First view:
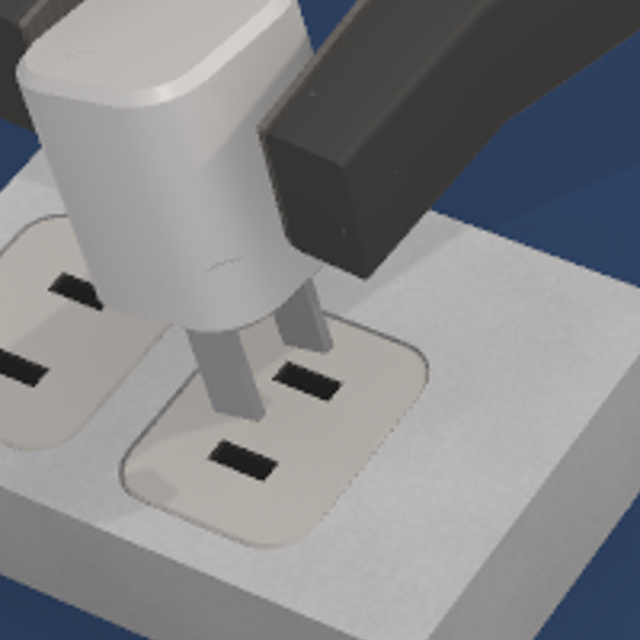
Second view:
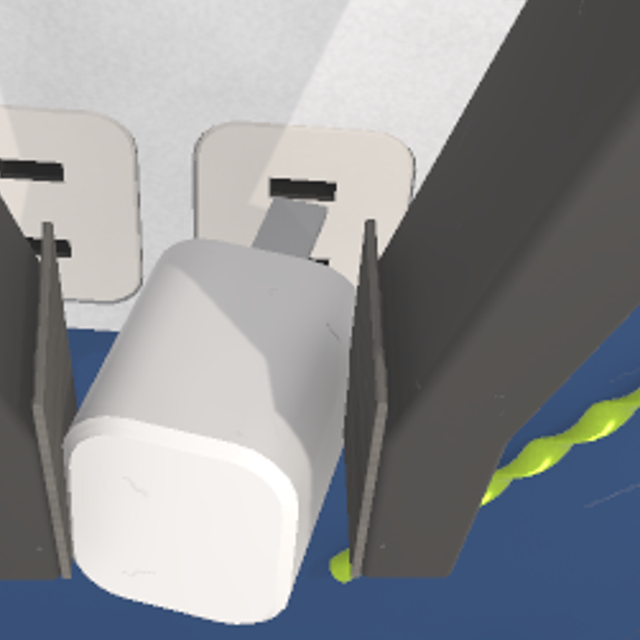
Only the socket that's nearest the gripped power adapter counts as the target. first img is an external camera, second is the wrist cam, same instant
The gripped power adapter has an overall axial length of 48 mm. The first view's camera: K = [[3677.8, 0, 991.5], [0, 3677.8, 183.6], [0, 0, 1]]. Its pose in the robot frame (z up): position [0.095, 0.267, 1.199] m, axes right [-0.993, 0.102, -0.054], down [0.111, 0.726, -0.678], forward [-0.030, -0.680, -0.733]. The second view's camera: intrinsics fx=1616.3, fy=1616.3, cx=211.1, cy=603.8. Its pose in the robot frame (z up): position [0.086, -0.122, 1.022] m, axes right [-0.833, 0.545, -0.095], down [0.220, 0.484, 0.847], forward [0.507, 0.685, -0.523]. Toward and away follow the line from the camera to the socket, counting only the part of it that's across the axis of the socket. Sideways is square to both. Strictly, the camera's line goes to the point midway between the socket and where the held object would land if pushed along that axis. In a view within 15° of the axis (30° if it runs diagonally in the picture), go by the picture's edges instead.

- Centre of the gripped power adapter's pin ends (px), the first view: x=275, y=381
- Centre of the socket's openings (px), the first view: x=275, y=420
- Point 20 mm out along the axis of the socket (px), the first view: x=239, y=304
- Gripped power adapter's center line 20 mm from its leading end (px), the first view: x=226, y=237
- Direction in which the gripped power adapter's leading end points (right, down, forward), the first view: [0.16, 0.82, 0.56]
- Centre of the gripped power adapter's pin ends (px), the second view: x=297, y=249
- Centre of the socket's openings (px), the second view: x=299, y=228
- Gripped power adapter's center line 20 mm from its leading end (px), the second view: x=251, y=356
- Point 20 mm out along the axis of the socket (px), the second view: x=288, y=355
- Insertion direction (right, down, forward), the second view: [0.09, -0.85, 0.52]
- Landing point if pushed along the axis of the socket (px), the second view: x=300, y=218
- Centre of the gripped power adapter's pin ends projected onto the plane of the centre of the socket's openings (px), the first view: x=284, y=409
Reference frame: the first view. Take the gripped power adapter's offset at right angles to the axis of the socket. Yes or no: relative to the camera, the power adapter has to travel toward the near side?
Yes
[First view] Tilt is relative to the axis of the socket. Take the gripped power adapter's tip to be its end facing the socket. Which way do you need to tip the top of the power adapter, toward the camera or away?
toward
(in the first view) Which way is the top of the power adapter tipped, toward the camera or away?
away
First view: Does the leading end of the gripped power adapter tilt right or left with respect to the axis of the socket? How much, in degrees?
1 degree right
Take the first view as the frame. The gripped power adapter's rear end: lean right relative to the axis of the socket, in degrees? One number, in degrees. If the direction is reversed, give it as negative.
-1
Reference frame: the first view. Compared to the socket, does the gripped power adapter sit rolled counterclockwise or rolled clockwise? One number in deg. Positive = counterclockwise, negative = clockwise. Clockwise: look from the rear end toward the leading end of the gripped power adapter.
0
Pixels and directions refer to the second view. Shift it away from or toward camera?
Away
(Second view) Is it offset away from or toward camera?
Toward
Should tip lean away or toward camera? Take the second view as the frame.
toward
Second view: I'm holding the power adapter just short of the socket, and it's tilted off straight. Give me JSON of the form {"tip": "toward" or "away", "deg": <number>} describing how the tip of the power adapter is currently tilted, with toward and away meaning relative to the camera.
{"tip": "away", "deg": 8}
